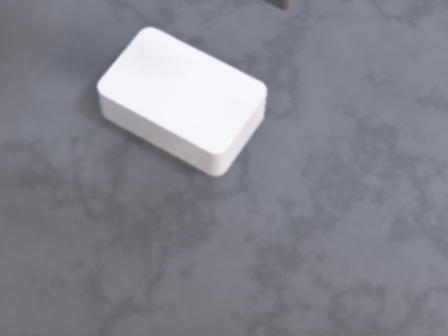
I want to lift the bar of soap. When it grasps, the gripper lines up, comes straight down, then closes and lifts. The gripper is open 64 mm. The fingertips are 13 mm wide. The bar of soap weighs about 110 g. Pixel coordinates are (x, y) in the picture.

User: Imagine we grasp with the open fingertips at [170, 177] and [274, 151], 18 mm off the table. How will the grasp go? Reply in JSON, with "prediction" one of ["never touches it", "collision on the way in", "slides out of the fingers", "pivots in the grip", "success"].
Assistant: {"prediction": "slides out of the fingers"}
